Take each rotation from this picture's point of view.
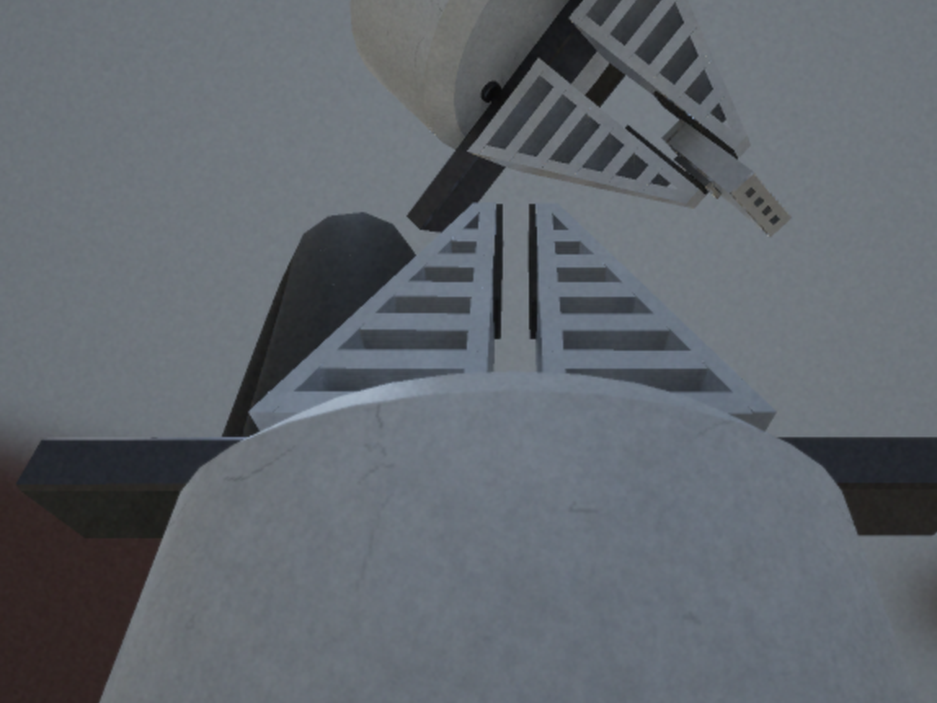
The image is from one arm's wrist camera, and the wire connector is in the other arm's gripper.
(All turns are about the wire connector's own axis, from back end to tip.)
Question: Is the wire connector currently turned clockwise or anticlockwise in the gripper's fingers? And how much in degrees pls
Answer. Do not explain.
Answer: 5 degrees clockwise
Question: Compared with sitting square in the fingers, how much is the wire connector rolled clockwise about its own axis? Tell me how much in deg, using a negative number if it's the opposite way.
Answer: 5
